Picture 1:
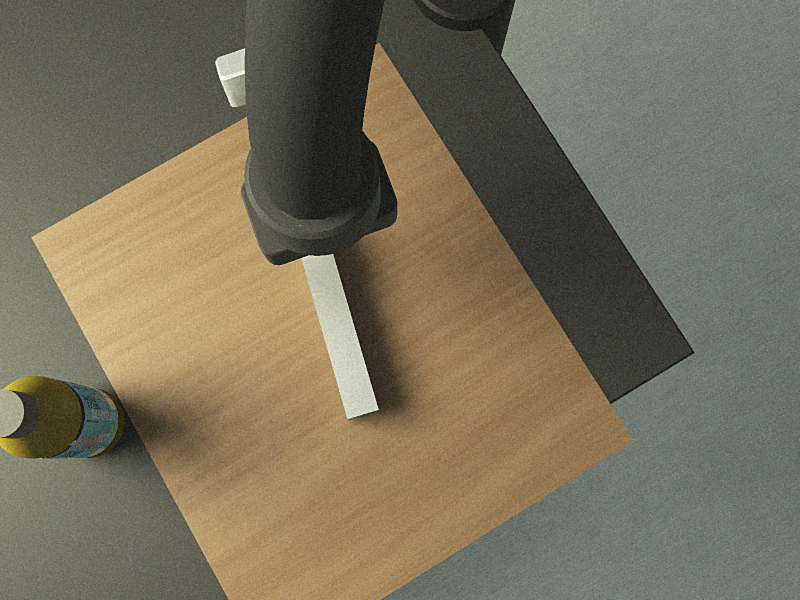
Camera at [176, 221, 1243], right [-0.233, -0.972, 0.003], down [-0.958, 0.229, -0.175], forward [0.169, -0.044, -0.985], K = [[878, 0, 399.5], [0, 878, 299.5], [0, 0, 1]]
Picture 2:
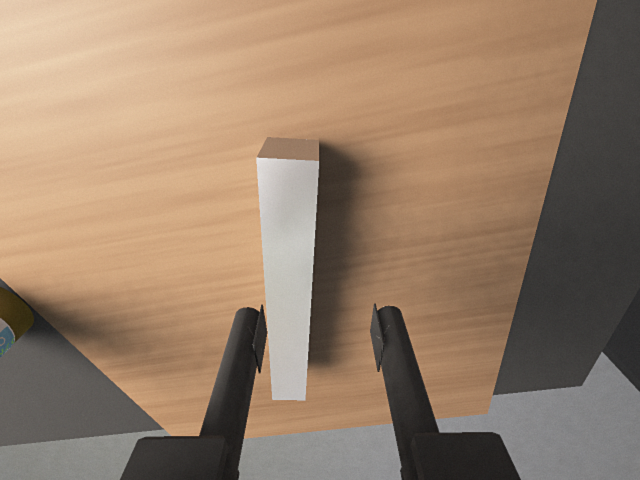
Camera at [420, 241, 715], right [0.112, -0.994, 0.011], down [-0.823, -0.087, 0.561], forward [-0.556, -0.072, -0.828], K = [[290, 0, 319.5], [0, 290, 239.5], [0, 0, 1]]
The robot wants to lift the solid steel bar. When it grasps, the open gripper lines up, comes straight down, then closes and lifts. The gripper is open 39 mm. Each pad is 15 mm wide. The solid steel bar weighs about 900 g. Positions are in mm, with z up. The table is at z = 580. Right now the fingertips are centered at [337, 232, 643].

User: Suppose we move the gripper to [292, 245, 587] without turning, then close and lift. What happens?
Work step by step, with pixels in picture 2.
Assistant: Open fingertips: [256, 295] and [320, 294]
Their height above the table: 7 mm
Way in: clear.
The fingers overlap it by 21 mm from their tips.
Width at the pads: 23 mm
Once gripped, the pads press on it head-on.
Weight: about 900 g
Center of mass: [290, 297], 4 mm horizontally from the middle of where it's gripped
The pads can hold that.
Answer: It's held firmly, and lifts cleanly.

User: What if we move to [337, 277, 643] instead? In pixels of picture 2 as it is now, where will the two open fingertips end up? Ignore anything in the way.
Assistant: [135, 310] and [245, 309]

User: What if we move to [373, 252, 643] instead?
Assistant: [197, 230] and [331, 229]

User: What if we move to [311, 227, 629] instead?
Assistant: [280, 333] and [365, 332]

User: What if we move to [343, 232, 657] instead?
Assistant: [258, 342] and [383, 340]

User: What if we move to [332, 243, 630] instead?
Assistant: [241, 298] and [336, 297]

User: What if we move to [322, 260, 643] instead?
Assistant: [192, 340] and [293, 339]

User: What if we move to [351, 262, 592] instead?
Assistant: [216, 209] and [298, 209]

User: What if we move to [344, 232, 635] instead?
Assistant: [268, 289] and [372, 288]
